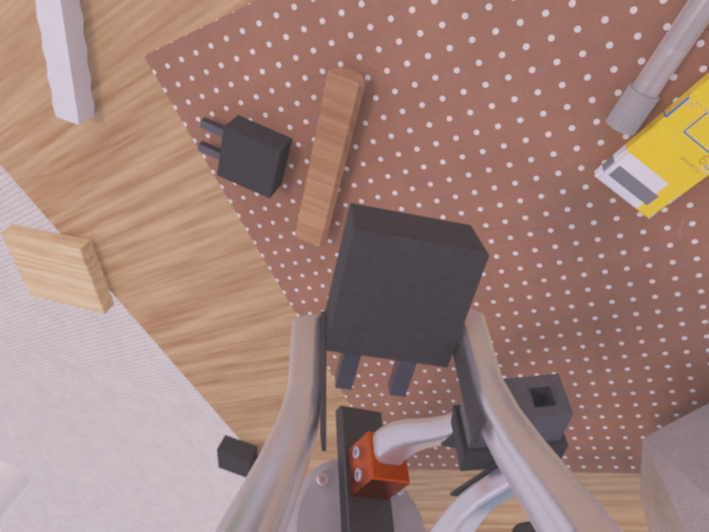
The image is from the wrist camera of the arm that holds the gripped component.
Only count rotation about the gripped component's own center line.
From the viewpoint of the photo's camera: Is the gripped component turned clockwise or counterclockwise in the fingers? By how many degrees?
counterclockwise, 2°
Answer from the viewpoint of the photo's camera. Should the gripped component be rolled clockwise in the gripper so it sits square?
yes
